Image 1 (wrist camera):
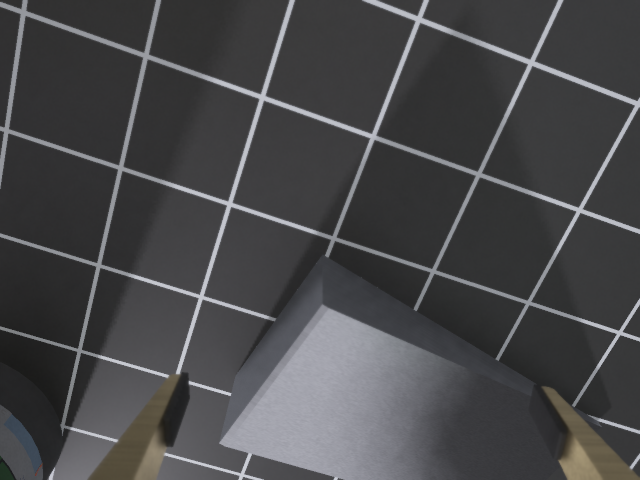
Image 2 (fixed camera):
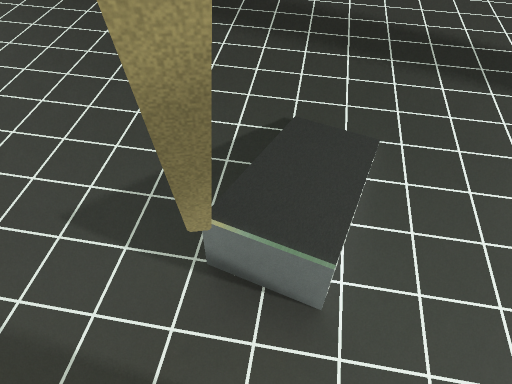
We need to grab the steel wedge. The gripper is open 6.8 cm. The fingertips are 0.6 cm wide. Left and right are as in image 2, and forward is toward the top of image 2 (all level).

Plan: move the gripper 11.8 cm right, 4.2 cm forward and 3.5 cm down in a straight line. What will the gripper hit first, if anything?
Nothing
